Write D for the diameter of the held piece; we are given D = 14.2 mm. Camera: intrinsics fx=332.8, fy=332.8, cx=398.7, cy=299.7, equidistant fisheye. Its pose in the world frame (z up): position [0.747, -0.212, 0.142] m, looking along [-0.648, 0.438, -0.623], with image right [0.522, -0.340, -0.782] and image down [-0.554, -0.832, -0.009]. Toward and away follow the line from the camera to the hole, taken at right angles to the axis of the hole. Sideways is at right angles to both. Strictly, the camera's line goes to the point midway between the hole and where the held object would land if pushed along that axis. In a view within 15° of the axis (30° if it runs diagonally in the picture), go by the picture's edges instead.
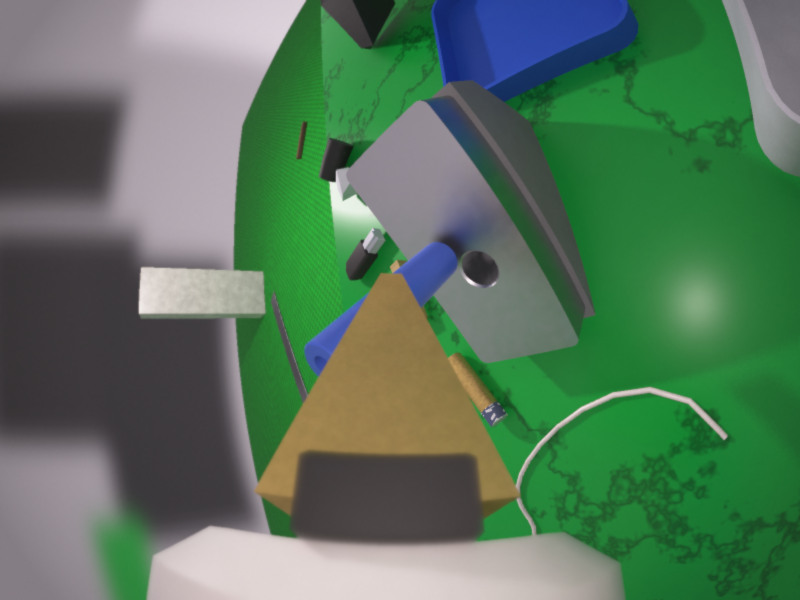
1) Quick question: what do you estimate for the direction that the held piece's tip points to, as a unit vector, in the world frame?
[0.11, 0.53, -0.84]
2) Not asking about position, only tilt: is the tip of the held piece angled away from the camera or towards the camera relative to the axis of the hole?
away
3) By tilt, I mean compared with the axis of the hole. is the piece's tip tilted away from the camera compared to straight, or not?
yes
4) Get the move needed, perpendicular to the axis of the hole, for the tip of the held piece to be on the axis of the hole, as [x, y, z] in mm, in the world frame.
[5.9, -11.2, -6.5]
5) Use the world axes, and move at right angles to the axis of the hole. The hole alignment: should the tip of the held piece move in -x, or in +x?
+x
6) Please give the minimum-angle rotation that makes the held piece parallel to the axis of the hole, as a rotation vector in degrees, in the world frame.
[3, -4, -2]
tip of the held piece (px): (439, 259)
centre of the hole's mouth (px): (478, 269)
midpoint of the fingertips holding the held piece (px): (390, 308)
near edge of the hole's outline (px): (489, 257)
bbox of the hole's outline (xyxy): [461, 252, 497, 286]
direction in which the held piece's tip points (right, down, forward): [0.53, -0.50, 0.69]
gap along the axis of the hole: 4.4 mm
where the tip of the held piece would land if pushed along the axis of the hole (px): (445, 254)
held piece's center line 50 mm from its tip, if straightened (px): (357, 349)
